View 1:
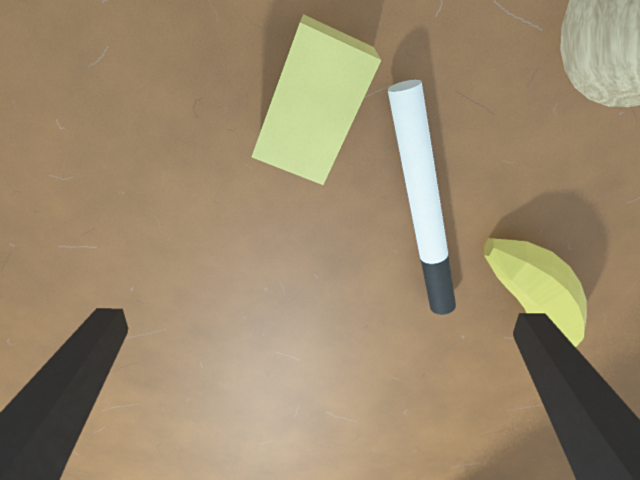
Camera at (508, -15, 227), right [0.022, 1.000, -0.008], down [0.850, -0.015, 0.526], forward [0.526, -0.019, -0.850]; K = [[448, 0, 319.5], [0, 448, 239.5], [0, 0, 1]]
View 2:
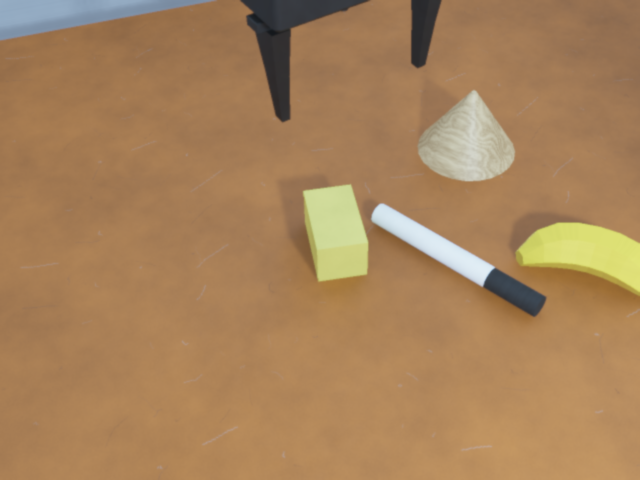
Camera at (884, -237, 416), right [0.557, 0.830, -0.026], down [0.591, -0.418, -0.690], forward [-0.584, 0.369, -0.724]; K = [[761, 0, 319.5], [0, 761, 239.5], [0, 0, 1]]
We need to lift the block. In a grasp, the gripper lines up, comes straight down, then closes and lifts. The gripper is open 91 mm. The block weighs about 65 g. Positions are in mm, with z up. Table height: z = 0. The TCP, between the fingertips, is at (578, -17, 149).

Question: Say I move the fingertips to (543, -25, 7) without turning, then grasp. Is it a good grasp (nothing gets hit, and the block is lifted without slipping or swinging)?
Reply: Yes.

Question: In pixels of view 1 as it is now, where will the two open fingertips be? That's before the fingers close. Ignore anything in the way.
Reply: (204, 52) and (401, 53)

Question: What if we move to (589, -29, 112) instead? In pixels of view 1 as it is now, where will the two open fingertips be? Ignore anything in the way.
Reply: (139, 265) and (428, 268)

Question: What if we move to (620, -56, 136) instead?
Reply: (47, 393) and (342, 396)

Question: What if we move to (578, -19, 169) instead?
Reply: (73, 391) and (543, 396)

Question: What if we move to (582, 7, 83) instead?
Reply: (260, 203) and (512, 206)

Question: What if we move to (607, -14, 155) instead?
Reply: (156, 419) and (512, 423)

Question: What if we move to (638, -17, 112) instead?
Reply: (203, 373) and (446, 375)
